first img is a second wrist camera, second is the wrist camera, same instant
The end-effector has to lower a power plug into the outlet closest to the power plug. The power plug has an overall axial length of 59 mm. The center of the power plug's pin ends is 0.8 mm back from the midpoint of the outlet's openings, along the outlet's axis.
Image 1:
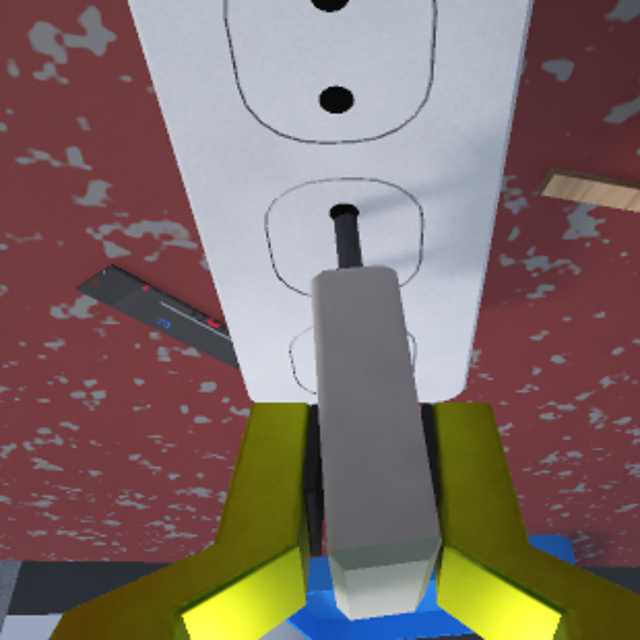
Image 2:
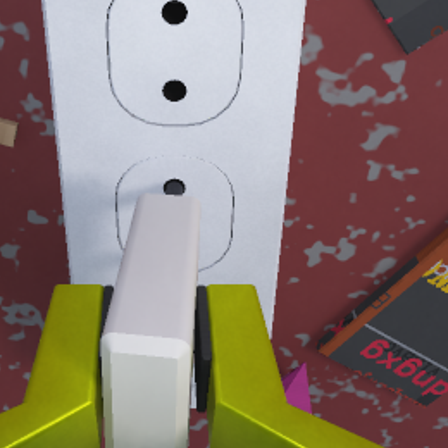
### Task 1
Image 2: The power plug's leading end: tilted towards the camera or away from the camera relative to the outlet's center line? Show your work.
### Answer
Leading end at [174, 219]
50 mm back along its center line: [150, 386]
If it were straight, that would be at [170, 398]
The difference has a component of 9.8 px towards the camera
At about 3.75 px/mm, that's 9.8 / 3.75 = 2.6 mm
Its back end leans asin(2.6 / 50) = 3° that way, so its leading end points away from the camera
So: away
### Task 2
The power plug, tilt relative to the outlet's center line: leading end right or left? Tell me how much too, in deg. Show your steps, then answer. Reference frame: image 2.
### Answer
Leading end at [174, 219]
50 mm back along its center line: [150, 386]
If it were straight, that would be at [170, 398]
The difference has a component of 20.3 px left
At about 5.6 px/mm, that's 20.3 / 5.6 = 3.6 mm
Its back end leans asin(3.6 / 50) = 4° that way, so its leading end points right
So: 4 deg right
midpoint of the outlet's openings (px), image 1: [346, 244]
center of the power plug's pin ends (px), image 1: [346, 248]
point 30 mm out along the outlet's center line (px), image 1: [348, 386]
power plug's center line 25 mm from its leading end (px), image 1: [359, 366]
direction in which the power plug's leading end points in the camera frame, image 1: [-0.12, -0.74, 0.67]
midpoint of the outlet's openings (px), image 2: [174, 218]
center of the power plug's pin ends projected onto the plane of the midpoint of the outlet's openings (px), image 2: [174, 217]
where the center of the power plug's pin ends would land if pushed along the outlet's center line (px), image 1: [346, 245]
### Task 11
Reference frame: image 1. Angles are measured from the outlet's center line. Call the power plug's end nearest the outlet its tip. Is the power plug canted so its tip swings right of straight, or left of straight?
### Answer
Left
